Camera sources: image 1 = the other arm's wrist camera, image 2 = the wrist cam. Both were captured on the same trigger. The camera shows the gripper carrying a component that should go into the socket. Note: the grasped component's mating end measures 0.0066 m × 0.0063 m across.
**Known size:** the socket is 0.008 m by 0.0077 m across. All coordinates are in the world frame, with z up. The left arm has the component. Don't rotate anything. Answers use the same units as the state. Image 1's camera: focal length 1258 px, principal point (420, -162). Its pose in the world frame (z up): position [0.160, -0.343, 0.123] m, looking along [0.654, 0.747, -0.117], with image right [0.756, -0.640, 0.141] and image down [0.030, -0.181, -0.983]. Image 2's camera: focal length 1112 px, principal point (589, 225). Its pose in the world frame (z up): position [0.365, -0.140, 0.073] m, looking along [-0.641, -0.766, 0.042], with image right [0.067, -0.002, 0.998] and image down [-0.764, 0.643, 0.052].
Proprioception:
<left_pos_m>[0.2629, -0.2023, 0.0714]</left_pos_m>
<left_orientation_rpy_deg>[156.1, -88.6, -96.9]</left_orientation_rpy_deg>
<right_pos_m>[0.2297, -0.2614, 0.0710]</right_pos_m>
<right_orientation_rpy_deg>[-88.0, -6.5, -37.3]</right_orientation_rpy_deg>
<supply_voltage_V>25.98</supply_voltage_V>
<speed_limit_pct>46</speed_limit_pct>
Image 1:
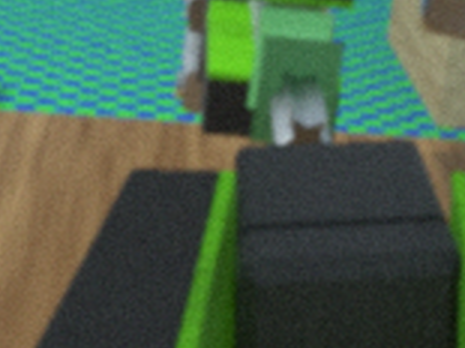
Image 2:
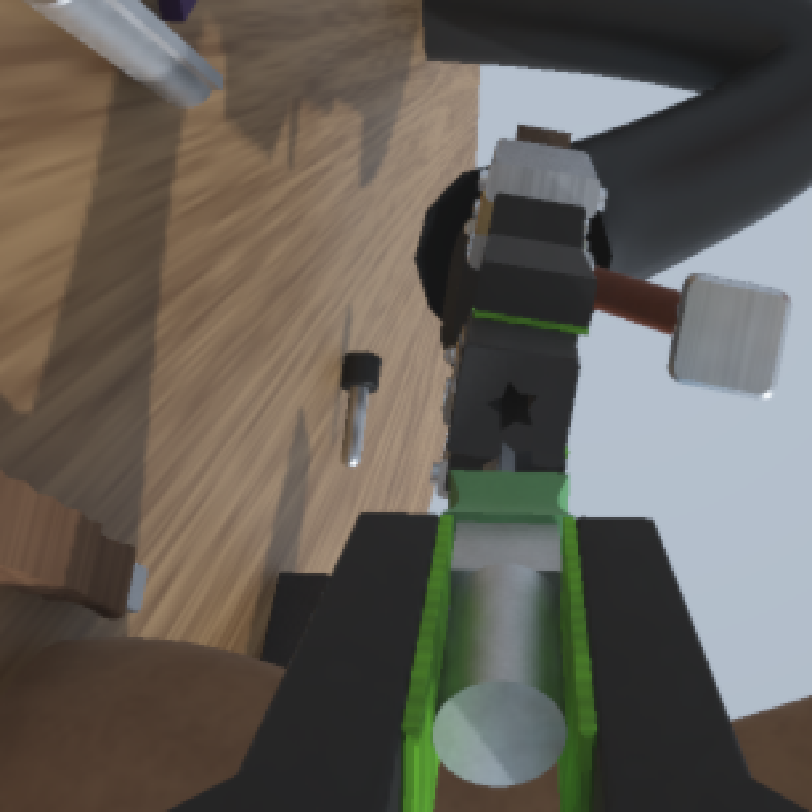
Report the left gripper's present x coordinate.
0.2629
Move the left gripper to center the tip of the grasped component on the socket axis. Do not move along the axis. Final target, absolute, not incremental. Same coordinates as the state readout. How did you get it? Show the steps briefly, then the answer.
Now at [0.2629, -0.2023, 0.0714]
Move by [0.0003, -0.0002, 0.0001]
x: 0.2629 + 0.0003 = 0.2632
y: -0.2023 - 0.0002 = -0.2025
z: 0.0714 + 0.0001 = 0.0715
So: [0.2632, -0.2025, 0.0715]
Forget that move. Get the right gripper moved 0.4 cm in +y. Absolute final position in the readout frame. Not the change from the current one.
[0.2297, -0.2574, 0.0710]
